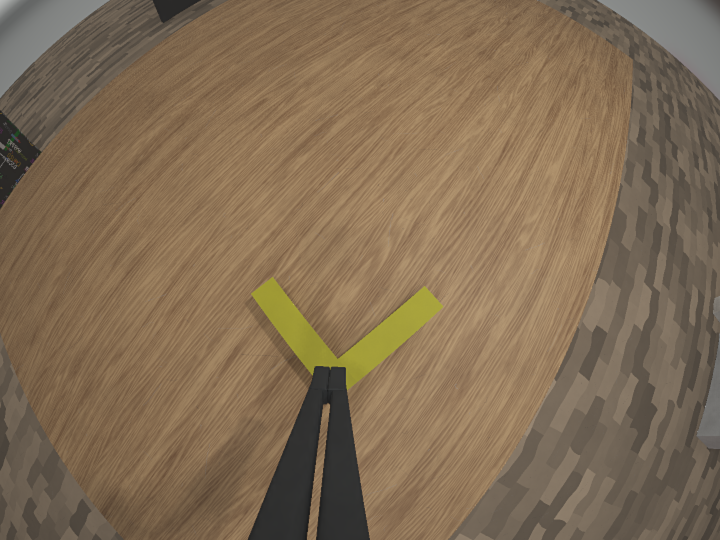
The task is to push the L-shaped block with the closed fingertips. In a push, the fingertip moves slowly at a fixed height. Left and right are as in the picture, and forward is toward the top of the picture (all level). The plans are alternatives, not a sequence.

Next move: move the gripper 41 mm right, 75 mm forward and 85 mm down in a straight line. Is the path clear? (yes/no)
yes

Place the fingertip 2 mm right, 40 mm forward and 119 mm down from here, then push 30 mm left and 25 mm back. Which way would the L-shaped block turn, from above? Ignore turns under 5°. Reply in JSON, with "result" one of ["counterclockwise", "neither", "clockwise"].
{"result": "neither"}

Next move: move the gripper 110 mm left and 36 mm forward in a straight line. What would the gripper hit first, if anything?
Nothing

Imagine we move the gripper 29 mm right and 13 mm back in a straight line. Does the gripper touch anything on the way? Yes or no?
No

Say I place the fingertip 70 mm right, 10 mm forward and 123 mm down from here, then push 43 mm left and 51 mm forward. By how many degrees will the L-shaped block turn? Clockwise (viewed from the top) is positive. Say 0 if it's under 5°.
-23
